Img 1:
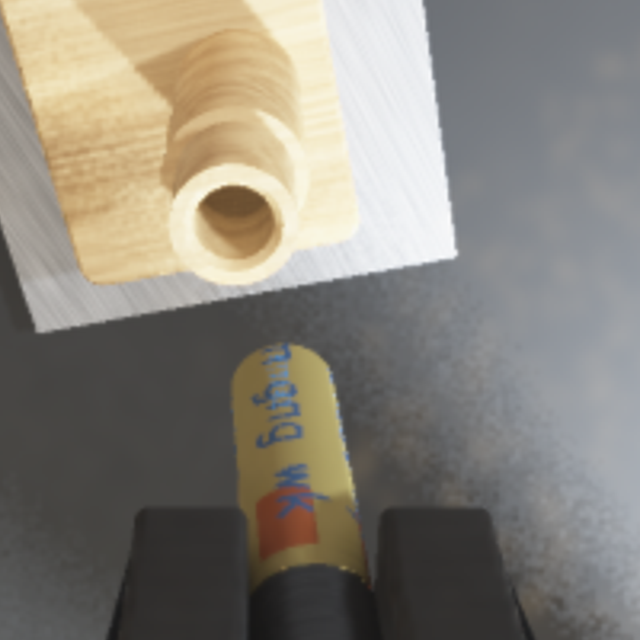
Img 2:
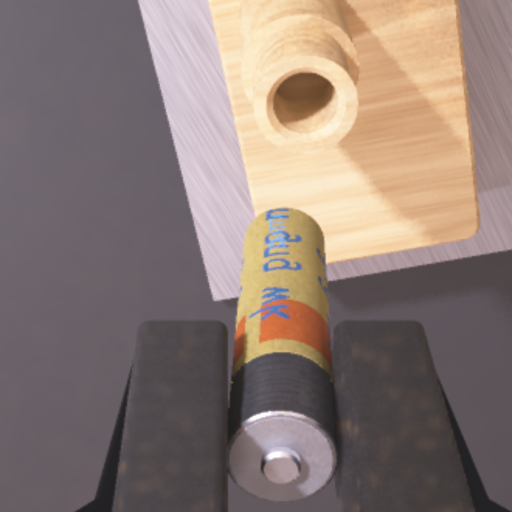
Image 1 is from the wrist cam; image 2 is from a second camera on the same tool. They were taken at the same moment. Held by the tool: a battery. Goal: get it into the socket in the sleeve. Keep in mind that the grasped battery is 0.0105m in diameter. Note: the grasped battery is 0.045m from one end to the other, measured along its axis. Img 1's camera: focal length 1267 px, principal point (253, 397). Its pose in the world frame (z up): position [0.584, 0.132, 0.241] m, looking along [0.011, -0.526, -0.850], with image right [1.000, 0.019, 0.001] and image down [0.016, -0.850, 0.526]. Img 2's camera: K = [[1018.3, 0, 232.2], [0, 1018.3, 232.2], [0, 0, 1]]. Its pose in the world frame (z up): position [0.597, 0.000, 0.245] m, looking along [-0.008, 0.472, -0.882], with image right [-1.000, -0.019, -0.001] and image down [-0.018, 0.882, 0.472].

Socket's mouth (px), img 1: (233, 226)
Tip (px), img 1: (281, 385)
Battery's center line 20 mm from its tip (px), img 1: (297, 506)
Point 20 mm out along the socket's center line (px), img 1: (231, 294)
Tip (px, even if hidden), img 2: (284, 242)
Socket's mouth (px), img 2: (305, 105)
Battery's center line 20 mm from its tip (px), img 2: (283, 323)
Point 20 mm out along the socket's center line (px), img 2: (314, 154)
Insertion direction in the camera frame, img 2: [0.00, -0.47, 0.88]
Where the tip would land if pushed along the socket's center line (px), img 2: (272, 116)
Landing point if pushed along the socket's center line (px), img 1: (275, 213)
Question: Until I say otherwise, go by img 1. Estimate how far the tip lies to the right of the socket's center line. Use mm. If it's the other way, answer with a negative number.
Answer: 6
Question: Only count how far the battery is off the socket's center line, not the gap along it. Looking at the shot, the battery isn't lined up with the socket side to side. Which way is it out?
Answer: Right
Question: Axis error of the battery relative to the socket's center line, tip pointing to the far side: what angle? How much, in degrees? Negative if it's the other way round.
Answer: -2
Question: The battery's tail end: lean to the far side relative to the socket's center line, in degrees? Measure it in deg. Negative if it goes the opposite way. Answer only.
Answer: 2
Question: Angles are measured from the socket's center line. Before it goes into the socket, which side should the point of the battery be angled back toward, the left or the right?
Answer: It should be angled back toward the right.
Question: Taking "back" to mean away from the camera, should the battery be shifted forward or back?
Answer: back
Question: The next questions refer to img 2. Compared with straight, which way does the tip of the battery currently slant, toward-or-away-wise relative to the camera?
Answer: Away from the camera
